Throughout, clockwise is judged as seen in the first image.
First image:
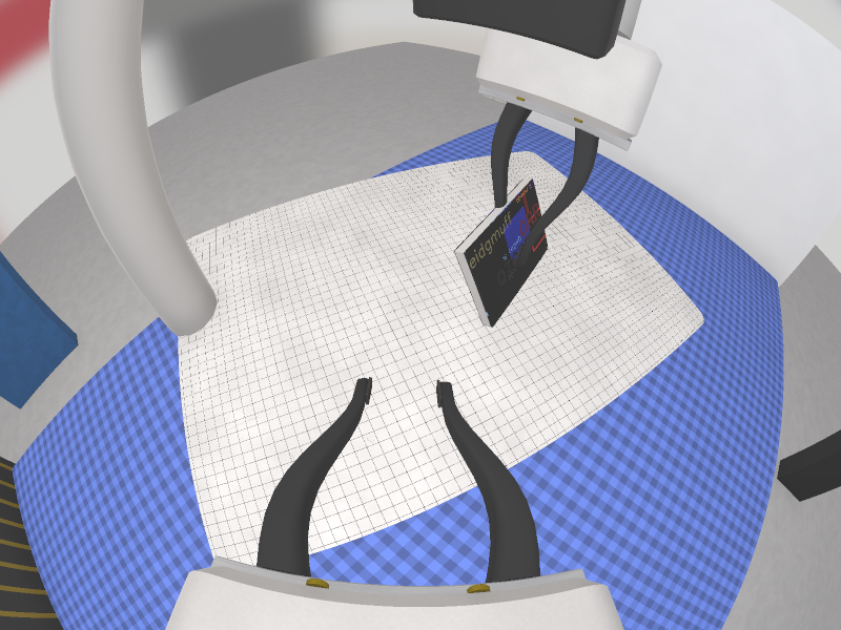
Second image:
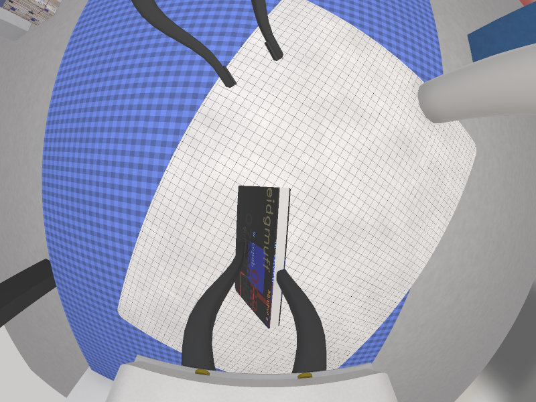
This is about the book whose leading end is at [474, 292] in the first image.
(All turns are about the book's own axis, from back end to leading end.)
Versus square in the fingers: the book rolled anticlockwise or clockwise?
anticlockwise
